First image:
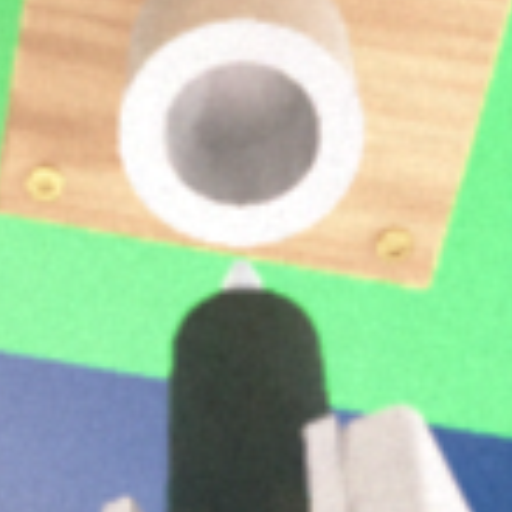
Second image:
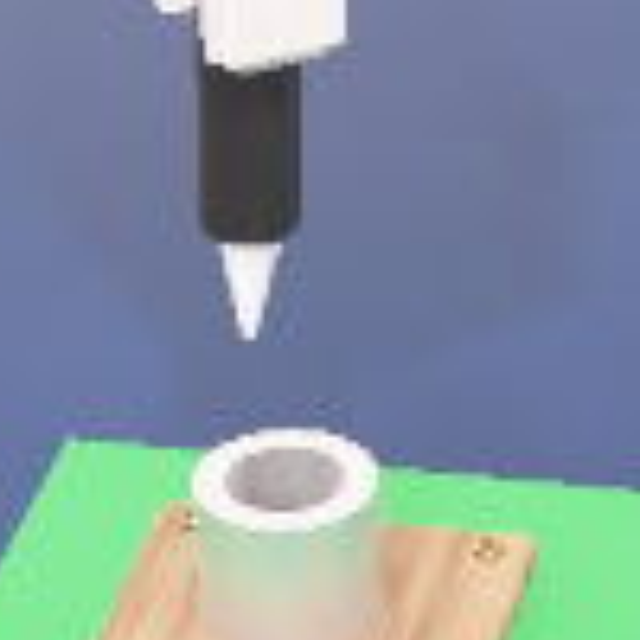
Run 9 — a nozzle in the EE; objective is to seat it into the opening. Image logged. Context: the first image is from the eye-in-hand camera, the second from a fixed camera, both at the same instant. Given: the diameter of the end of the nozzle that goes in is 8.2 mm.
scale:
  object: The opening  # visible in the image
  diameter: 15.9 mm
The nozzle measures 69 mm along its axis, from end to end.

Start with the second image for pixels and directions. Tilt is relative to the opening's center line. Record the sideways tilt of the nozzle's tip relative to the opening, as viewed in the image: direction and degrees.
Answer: Left, 3°
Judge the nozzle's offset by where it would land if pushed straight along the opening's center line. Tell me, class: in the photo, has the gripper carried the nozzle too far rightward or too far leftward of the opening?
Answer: It has carried it too far leftward.
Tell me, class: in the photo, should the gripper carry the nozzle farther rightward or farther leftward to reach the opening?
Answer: It should carry it farther rightward.
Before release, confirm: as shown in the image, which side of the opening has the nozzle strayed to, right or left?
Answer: Left
